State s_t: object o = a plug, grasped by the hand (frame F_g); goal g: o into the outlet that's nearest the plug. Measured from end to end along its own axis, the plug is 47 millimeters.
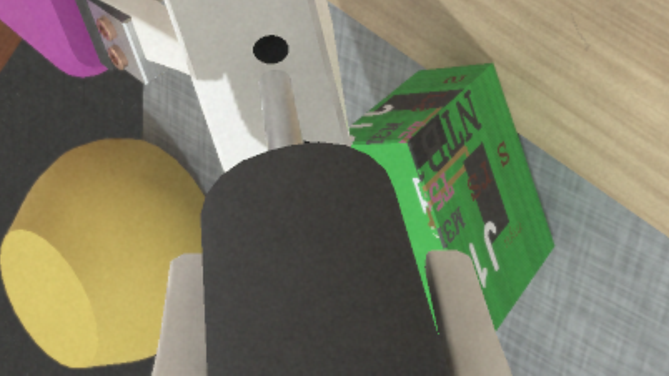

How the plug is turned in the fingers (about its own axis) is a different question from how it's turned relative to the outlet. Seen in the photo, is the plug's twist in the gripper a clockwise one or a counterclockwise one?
It's a counterclockwise twist.

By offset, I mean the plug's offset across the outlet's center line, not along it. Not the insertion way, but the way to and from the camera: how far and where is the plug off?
2 mm too far from the camera

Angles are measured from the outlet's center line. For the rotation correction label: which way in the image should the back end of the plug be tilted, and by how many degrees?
Left, 4.1°
